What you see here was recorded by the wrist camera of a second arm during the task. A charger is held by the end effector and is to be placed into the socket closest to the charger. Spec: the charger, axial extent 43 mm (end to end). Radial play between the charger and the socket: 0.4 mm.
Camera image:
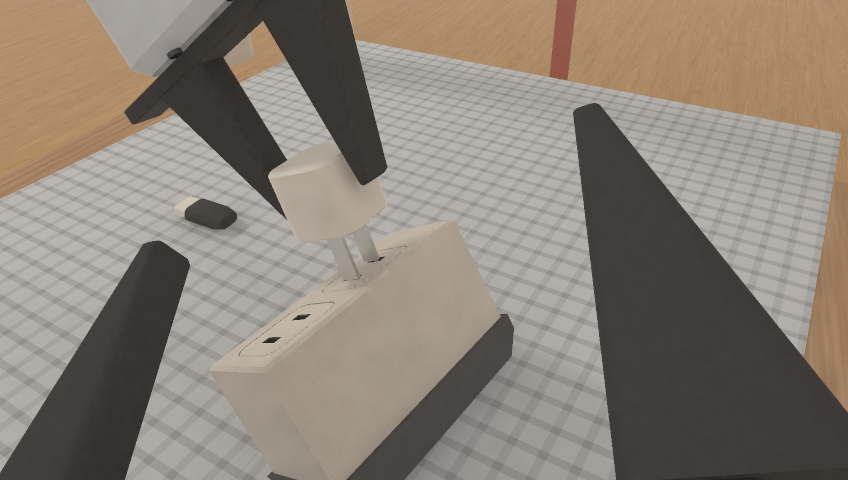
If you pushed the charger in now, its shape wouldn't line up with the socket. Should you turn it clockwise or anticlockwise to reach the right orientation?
Turn it clockwise.

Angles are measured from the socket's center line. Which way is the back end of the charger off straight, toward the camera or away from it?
Toward the camera, by 8°.

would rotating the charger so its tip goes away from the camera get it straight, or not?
no

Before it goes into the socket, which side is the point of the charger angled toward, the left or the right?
It's angled toward the left.

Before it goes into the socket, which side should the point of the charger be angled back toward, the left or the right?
It should be angled back toward the right.

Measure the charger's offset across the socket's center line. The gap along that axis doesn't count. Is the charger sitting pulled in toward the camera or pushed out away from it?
Pulled in toward the camera, 3.7 mm.

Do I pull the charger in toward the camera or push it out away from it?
Push it out away from the camera, 3.7 mm.

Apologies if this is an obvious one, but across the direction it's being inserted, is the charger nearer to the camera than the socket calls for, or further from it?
nearer

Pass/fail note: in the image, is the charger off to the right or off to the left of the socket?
Off to the left
